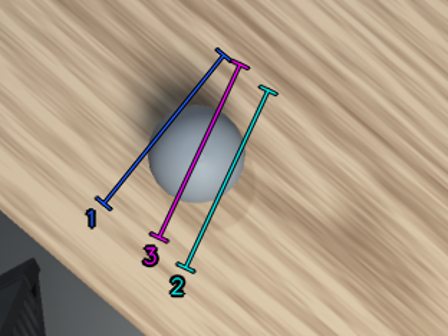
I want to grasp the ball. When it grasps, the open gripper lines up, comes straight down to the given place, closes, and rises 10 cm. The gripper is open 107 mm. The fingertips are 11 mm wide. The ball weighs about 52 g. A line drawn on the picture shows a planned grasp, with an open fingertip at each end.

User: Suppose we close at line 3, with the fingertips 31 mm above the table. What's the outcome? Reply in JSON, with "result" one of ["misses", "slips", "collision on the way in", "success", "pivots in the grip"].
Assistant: {"result": "success"}
